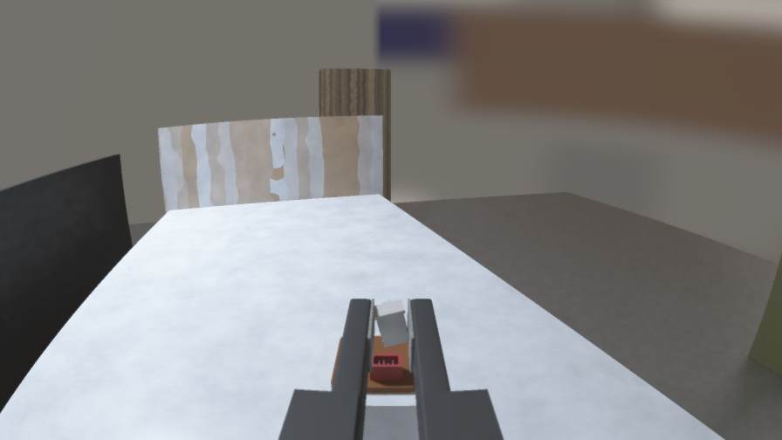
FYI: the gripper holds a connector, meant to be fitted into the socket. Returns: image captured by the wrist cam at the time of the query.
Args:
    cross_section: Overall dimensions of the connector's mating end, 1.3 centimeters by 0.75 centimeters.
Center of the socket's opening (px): (386, 359)
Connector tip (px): (395, 339)
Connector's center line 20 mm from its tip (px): (388, 311)
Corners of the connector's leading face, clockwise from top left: (382, 337), (407, 331), (410, 341), (384, 347)
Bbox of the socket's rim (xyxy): [373, 355, 398, 364]
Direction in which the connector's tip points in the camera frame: [0.18, 0.85, 0.49]
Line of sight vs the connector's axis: 43.0°
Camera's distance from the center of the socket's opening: 21.3 cm
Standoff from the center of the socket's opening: 20 mm
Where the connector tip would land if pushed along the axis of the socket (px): (395, 371)

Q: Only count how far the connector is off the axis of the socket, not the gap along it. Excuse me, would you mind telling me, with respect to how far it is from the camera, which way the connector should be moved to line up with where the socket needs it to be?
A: Farther from the camera

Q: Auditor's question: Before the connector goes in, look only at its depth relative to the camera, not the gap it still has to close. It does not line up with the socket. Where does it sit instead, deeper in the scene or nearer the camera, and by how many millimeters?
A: Nearer the camera, 10 mm

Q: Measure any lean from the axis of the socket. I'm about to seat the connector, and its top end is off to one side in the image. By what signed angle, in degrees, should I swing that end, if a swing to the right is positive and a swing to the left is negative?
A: 10.2°

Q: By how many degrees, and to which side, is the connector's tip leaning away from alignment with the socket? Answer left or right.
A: 10.2 degrees, right

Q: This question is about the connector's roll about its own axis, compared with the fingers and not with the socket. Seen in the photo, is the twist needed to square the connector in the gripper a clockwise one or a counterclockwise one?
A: It's a clockwise twist.

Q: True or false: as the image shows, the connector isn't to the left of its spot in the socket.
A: True

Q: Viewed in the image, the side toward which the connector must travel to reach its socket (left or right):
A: Left

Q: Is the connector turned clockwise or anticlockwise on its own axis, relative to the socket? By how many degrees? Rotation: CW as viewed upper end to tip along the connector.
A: Anticlockwise, 8.3°

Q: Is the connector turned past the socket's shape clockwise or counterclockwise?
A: counterclockwise

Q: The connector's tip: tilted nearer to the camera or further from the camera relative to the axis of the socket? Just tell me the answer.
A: Further

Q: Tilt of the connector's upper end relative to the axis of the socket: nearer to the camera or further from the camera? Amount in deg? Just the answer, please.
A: Nearer, 14.7°
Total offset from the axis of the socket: 11 mm
